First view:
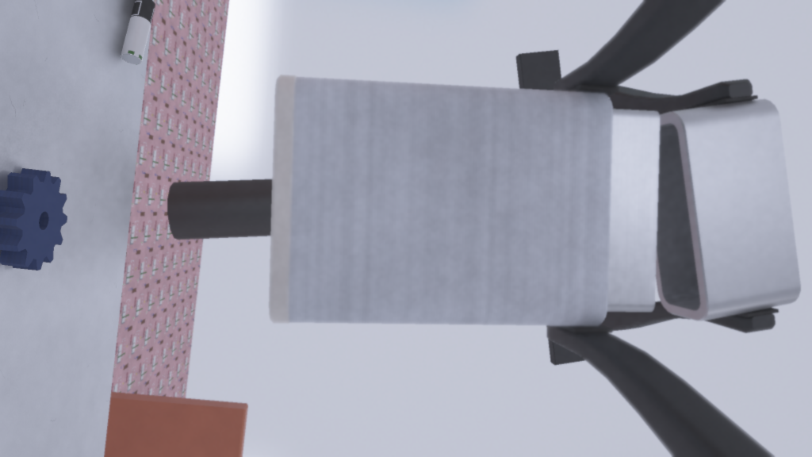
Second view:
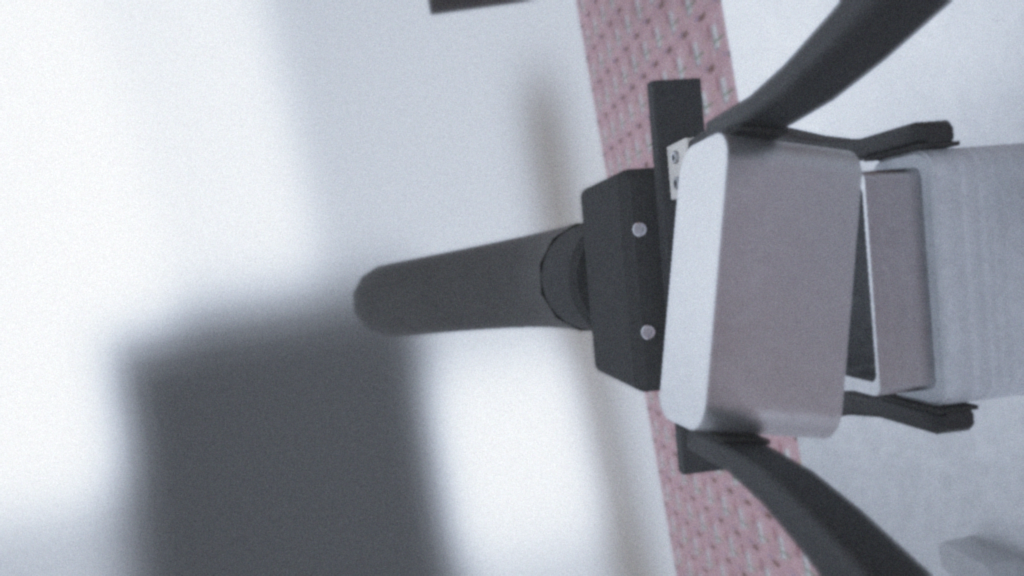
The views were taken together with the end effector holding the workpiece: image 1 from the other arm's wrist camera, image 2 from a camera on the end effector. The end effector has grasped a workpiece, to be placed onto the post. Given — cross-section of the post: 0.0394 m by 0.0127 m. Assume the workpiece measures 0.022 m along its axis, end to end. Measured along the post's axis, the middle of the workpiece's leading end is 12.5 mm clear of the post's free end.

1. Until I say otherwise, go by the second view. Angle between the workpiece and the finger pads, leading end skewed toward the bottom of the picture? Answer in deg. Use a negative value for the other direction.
2
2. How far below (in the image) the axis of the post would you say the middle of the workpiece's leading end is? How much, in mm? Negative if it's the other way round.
1.3
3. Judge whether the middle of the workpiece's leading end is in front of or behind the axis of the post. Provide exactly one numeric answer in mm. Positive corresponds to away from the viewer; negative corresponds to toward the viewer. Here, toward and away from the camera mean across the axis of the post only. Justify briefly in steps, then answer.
Leading end at [818, 294], post at [851, 283]
Gap along the axis ≈ 12.5 mm
Pushed straight on, it lands at [889, 287]
Its miss has a component of 36.9 px toward the viewer
Scale that way ≈ 3.35 px/mm
Offset = 36.9 / 3.35 = 11.0 mm
So: -11.0
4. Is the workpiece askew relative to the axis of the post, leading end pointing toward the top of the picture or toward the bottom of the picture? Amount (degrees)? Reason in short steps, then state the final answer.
Leading end at [818, 294]
20 mm back along its center line: [703, 282]
If it were straight, that would be at [701, 305]
The difference has a component of 22.7 px toward the top of the picture
At about 6.21 px/mm, that's 22.7 / 6.21 = 3.7 mm
Its rear end leans asin(3.7 / 20) = 11° that way, so its leading end points toward the bottom of the picture
So: 11° down
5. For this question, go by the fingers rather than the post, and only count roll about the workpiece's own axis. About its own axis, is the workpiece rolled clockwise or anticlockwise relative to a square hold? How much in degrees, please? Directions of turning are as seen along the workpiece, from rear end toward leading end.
0°
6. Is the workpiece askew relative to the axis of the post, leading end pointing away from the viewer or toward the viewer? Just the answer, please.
Away
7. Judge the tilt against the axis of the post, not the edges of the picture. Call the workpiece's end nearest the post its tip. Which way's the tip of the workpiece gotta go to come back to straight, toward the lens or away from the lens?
Toward
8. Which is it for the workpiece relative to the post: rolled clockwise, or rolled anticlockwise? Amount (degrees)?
1° anticlockwise
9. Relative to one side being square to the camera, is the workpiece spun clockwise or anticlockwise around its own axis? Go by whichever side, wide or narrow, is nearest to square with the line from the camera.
Anticlockwise
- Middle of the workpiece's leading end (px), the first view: [669, 217]
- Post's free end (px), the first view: [641, 212]
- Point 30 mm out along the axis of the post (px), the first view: [777, 216]
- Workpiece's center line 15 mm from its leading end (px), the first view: [730, 207]
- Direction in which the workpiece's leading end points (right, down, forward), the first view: [-0.98, 0.16, -0.14]
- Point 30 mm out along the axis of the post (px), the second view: [692, 299]
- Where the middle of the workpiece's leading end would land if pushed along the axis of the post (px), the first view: [616, 215]
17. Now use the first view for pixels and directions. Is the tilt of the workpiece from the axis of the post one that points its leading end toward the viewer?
Yes
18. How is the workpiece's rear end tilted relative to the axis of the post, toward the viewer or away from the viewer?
Away
